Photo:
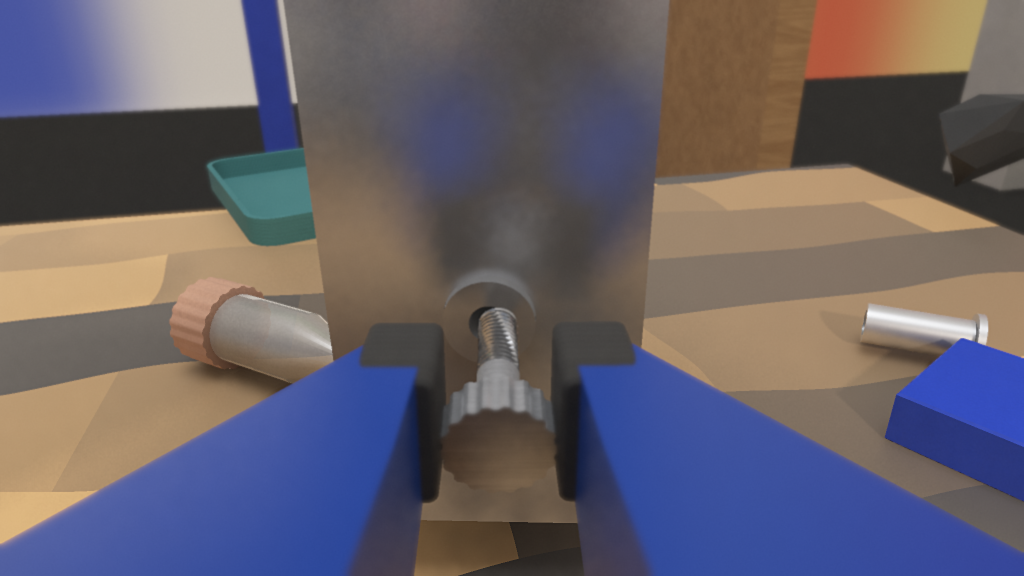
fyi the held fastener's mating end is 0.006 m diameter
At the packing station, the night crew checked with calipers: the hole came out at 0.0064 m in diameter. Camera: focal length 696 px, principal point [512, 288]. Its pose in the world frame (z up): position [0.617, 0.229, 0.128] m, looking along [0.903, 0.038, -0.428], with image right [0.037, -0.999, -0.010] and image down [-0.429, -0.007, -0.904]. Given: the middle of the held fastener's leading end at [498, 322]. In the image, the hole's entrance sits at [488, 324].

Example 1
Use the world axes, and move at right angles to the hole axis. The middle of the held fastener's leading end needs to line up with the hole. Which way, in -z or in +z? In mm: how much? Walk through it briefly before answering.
Move right ≈ -1.4 mm, along [0.00, -0.99, -0.13]
Move away from the camera ≈ 2.7 mm, along [0.00, 0.13, -0.99]
z: -1.4 × -0.13 + 2.7 × -0.99 = -2.5 mm
So: -z, 2.5 mm
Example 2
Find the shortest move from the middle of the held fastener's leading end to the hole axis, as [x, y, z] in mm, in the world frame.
[0.0, 1.8, -2.5]
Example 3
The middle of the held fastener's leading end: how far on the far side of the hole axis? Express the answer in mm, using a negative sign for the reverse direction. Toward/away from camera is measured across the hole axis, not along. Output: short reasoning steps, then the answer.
Tip at [498, 322], hole at [488, 324]
Gap along the axis ≈ 4.2 mm
Pushed straight in, it lands at [499, 310]
Its miss has a component of 15.0 px toward the camera
Scale that way ≈ 5.55 px/mm
Offset = 15.0 / 5.55 = 2.7 mm
So: -2.7
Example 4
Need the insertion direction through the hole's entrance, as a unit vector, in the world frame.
[1.00, 0.00, 0.00]
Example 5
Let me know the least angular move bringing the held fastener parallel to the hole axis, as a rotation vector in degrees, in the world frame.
[0, 7, -3]
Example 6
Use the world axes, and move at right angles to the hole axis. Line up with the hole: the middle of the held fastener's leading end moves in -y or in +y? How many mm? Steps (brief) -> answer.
Move right ≈ -1.4 mm, along [0.00, -0.99, -0.13]
Move away from the camera ≈ 2.7 mm, along [0.00, 0.13, -0.99]
y: -1.4 × -0.99 + 2.7 × 0.13 = 1.7 mm
So: +y, 1.7 mm
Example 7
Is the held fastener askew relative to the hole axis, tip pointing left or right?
left
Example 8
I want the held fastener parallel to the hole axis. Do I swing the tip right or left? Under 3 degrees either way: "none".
right
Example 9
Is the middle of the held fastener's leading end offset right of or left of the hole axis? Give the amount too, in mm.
right, 1.4 mm
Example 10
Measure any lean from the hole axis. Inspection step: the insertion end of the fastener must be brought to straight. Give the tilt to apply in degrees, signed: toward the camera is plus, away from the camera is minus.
-6°
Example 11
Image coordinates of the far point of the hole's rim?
[486, 341]
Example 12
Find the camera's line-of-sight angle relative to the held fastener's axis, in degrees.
35 degrees
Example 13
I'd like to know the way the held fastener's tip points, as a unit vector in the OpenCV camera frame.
[-0.02, -0.53, 0.85]
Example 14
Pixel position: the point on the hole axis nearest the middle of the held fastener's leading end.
[486, 337]
